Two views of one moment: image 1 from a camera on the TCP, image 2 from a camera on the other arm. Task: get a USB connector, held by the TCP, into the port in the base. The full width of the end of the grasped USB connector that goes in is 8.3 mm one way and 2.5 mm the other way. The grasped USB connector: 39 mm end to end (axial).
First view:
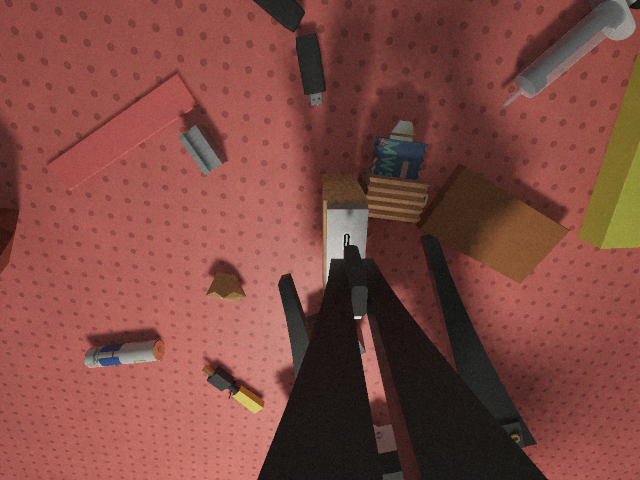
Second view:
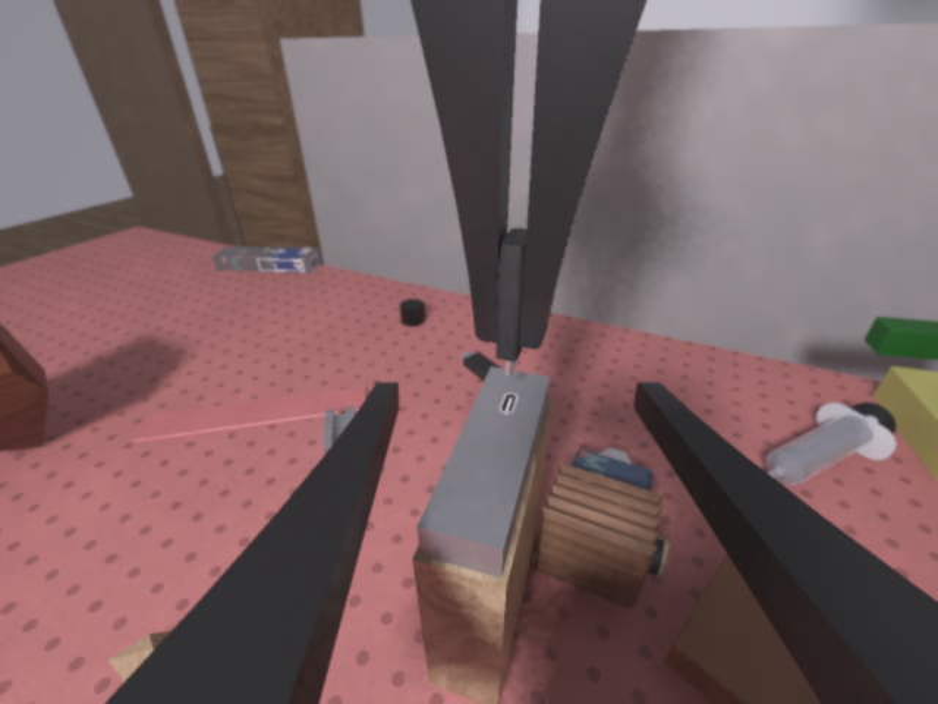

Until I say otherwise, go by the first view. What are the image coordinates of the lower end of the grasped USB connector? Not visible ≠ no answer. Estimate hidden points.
(349, 252)

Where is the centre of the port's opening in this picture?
(346, 241)

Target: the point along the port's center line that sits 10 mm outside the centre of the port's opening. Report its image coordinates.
(348, 249)

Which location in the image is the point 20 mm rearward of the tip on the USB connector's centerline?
(353, 274)

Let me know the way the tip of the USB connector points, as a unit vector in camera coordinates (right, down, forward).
[0.00, -0.39, 0.92]

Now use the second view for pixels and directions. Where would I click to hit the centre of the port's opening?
(508, 402)

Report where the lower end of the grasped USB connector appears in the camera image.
(510, 367)

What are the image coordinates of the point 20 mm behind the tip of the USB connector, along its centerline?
(513, 306)

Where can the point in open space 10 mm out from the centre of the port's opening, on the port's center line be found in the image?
(510, 376)

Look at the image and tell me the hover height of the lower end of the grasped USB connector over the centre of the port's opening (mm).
13.2

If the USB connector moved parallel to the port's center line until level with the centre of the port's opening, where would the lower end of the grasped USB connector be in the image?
(508, 402)

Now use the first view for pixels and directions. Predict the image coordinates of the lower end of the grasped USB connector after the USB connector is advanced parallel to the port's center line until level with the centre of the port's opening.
(346, 241)

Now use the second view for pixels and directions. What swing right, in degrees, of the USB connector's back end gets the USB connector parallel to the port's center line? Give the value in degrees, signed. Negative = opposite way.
0

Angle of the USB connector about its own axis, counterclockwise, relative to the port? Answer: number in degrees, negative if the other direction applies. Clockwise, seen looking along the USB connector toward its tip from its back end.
0

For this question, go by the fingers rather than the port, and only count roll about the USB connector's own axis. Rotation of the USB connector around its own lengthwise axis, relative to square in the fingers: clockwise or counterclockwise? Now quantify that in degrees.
0°

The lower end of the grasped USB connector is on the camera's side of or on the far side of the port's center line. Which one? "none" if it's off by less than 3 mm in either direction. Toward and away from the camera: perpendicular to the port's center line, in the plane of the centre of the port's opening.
none

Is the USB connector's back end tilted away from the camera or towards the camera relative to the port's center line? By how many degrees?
0°
